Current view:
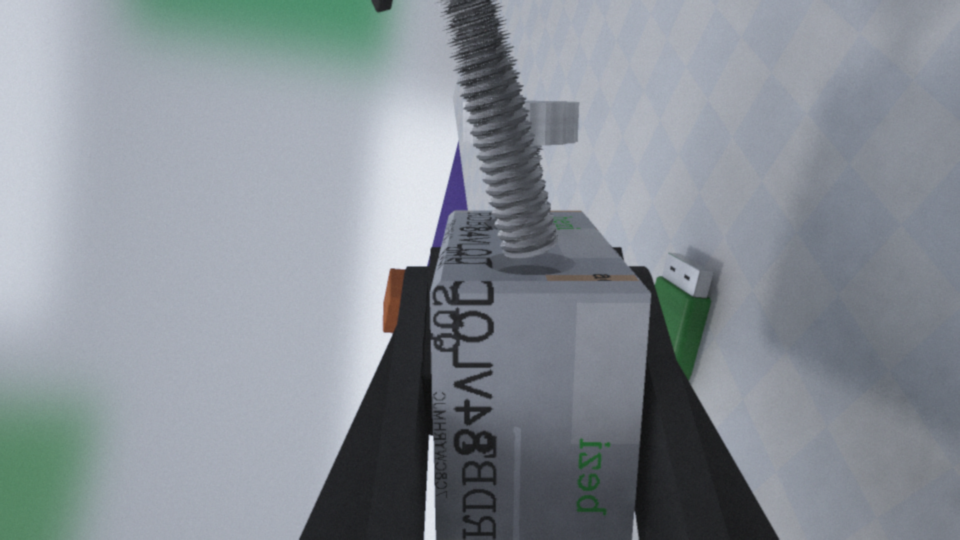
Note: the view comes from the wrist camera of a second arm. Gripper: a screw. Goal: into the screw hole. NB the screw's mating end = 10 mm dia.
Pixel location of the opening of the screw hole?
(529, 262)
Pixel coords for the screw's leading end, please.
(530, 247)
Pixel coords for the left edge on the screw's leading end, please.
(503, 253)
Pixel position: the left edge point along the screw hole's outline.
(496, 261)
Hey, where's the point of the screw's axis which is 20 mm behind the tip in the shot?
(501, 131)
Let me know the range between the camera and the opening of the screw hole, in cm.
10.9 cm
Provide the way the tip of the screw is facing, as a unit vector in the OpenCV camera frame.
[0.26, 0.89, 0.37]
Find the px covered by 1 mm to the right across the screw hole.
5.9
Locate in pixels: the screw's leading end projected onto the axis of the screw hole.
(530, 247)
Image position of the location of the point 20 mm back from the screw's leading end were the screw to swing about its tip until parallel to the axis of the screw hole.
(533, 125)
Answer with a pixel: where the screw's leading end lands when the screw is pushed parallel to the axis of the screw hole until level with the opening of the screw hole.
(530, 262)
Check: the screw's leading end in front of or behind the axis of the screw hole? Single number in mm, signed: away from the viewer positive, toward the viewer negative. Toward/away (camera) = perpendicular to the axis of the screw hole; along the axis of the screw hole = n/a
0.3
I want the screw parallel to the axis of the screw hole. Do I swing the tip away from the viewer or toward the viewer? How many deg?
8° toward
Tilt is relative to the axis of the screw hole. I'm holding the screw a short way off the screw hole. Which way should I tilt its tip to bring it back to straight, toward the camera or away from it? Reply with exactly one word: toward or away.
toward
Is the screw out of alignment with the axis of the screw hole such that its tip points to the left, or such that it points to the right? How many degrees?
14° right
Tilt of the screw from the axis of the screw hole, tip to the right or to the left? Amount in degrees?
14° right
